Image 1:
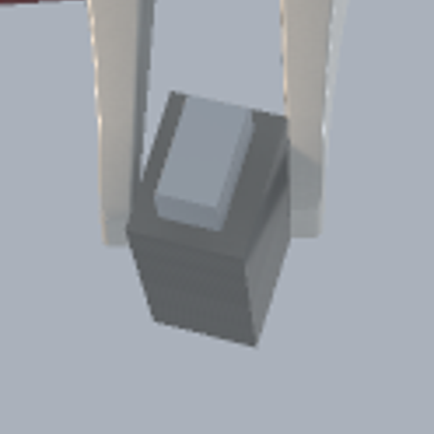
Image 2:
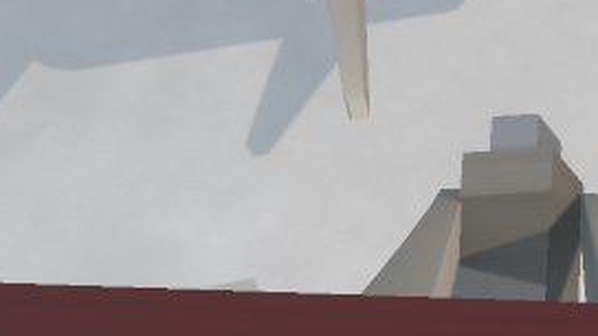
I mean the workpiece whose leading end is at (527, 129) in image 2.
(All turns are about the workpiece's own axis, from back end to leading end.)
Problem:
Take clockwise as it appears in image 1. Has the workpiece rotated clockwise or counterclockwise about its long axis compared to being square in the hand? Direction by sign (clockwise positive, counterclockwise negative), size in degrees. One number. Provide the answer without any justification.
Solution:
+18
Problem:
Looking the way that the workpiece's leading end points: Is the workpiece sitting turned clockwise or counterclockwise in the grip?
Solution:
counterclockwise
